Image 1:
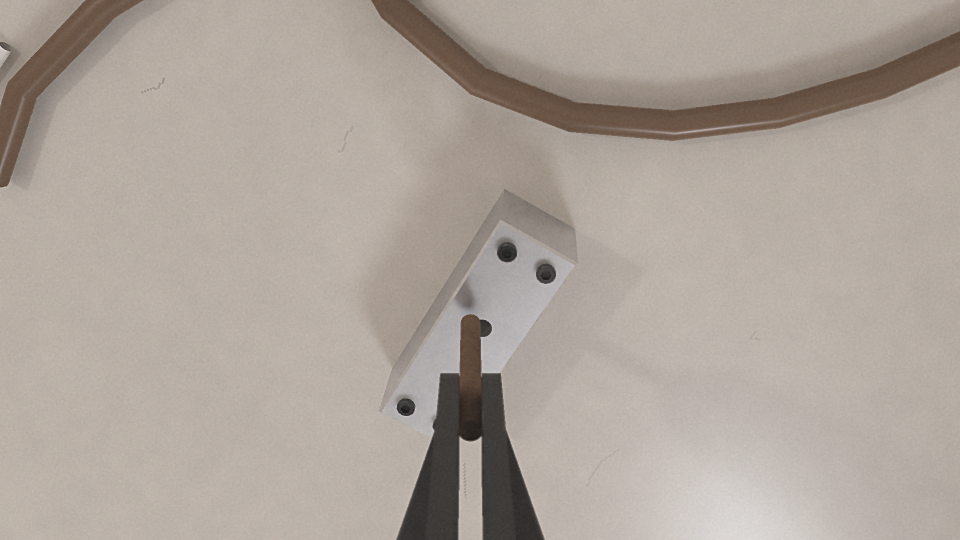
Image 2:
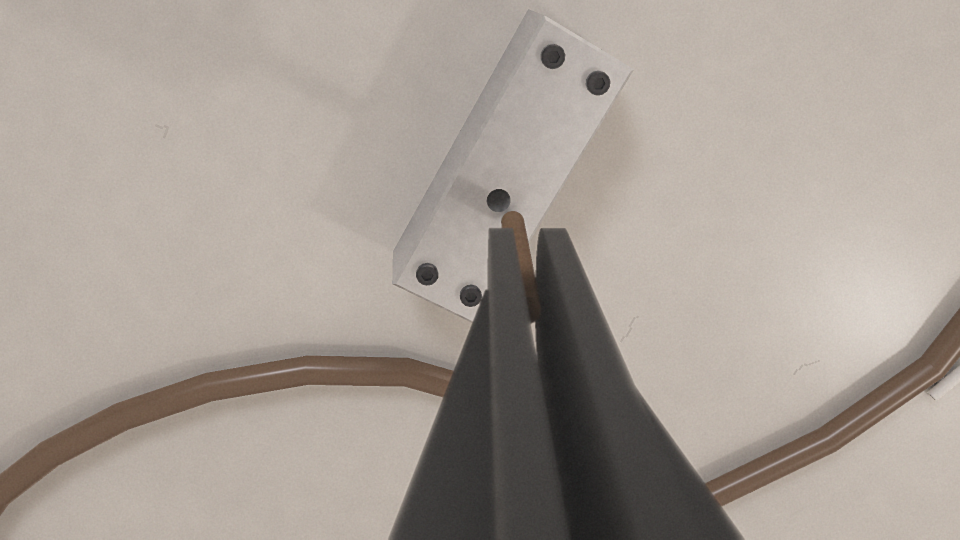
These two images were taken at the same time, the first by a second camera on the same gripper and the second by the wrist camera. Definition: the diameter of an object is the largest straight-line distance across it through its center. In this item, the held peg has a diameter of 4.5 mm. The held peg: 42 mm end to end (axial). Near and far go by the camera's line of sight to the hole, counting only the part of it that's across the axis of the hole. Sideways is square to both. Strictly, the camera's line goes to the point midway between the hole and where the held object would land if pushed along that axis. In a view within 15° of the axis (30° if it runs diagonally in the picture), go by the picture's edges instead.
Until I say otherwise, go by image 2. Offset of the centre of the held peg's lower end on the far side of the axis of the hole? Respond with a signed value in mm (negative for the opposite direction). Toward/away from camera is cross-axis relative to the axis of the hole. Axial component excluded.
4
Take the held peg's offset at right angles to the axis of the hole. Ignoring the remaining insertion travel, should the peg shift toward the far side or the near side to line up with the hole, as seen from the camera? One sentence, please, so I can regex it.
It should shift toward the near side.
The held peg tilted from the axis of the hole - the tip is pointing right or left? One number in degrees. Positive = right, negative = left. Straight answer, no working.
5
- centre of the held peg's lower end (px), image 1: [470, 322]
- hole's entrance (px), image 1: [481, 328]
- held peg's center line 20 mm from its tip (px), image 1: [470, 369]
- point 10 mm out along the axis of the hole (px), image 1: [478, 350]
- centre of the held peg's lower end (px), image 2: [512, 222]
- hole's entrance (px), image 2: [498, 200]
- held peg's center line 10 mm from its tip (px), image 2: [515, 239]
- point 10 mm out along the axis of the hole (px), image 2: [504, 215]
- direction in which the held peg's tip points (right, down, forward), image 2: [0.00, -0.36, 0.93]
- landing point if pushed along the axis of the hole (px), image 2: [510, 216]
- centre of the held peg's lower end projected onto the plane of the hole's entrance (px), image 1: [471, 315]
